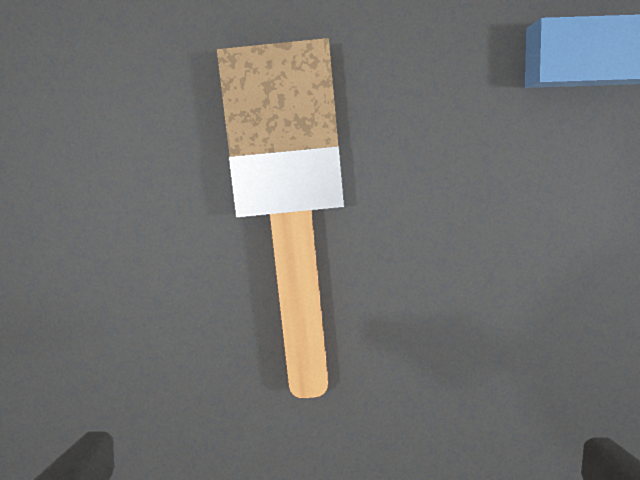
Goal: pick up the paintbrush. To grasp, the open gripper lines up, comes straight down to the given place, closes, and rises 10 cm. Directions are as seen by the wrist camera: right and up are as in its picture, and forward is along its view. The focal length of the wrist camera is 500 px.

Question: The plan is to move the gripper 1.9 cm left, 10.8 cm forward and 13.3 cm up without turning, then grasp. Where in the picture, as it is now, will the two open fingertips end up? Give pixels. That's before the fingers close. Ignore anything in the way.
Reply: (171, 36) and (406, 40)

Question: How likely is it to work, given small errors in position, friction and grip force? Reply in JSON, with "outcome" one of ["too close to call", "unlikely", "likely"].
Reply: {"outcome": "too close to call"}

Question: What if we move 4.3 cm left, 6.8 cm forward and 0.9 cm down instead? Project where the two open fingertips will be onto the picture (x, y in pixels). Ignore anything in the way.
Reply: (72, 395) and (359, 399)
